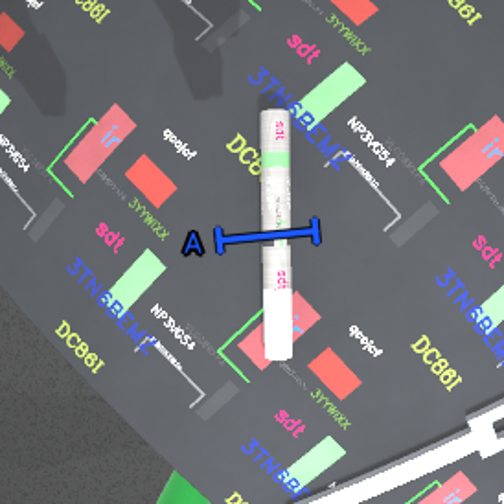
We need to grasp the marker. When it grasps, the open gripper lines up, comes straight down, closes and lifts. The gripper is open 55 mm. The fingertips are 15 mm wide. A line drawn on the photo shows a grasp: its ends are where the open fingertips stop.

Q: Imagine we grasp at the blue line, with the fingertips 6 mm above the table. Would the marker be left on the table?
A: No
